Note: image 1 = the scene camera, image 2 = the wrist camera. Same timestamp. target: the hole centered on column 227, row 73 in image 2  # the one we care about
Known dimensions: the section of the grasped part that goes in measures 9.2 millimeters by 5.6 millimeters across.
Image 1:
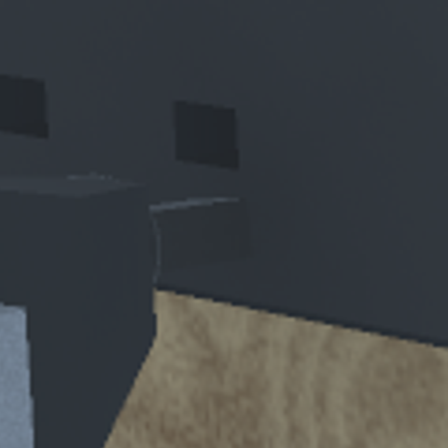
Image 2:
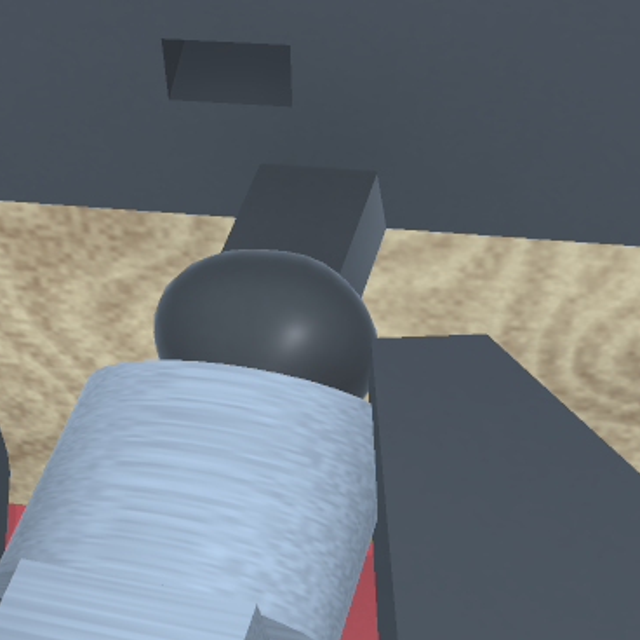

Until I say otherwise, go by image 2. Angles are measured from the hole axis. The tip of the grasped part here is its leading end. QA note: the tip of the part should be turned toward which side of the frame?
Left
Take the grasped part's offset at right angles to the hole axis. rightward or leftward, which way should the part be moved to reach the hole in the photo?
leftward
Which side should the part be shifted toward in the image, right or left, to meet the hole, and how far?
Left, 8.9 mm
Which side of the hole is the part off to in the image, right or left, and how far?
Right, 8.9 mm
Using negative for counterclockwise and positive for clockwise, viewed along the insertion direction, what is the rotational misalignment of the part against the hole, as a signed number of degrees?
-8°
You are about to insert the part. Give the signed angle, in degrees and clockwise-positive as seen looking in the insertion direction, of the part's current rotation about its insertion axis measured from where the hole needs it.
-8°
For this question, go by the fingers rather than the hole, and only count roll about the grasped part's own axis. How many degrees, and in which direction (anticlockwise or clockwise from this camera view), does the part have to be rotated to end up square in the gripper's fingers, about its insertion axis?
8°, clockwise
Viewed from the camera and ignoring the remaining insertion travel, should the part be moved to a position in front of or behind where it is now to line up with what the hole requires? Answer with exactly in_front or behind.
in_front
